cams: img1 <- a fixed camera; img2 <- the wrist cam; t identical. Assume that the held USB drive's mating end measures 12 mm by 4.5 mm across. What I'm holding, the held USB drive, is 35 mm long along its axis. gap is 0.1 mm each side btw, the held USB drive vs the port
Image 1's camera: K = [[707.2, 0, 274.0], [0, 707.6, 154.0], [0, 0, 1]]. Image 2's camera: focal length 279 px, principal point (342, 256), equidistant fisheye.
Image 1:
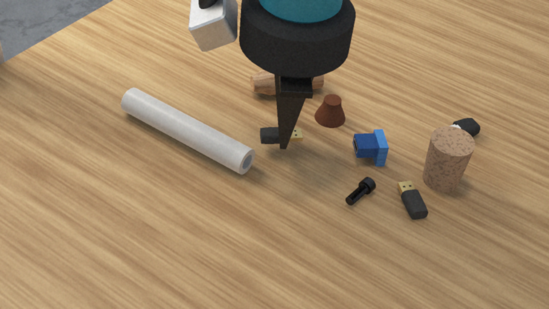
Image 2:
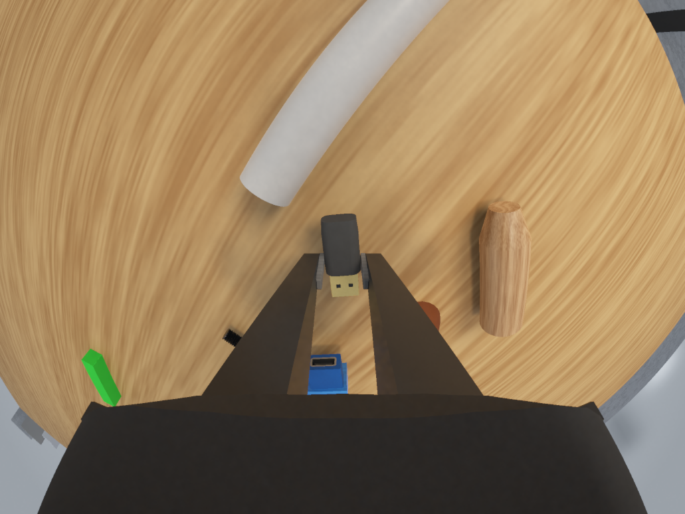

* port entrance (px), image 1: (355, 145)
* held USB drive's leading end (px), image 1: (301, 134)
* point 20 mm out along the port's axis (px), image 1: (332, 146)
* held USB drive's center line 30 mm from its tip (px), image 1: (266, 135)
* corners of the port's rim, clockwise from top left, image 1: (354, 138), (357, 148), (356, 152), (353, 142)
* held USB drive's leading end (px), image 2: (345, 293)
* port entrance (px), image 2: (323, 361)
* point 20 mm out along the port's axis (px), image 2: (318, 335)
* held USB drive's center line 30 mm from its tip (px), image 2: (339, 230)
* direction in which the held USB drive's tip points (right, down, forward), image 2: [0.08, 0.89, 0.44]
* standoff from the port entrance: 44 mm
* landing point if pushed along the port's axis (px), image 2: (351, 360)
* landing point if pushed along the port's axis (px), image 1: (352, 133)
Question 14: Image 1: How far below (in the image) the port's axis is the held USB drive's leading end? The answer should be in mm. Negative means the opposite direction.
-11
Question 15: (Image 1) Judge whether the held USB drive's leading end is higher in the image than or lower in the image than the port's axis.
higher
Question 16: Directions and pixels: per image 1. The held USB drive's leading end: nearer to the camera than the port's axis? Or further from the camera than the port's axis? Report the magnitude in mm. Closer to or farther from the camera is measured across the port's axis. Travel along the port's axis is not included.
further, 11 mm
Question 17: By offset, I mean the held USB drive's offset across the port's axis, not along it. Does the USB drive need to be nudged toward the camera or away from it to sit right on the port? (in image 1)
Toward it
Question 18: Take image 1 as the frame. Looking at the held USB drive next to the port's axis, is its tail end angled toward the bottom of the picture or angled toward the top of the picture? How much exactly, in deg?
0°
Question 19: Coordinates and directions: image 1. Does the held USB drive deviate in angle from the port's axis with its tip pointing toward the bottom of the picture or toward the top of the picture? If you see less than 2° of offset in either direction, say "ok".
ok
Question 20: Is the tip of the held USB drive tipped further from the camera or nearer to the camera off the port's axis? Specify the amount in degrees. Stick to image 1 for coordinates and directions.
0°
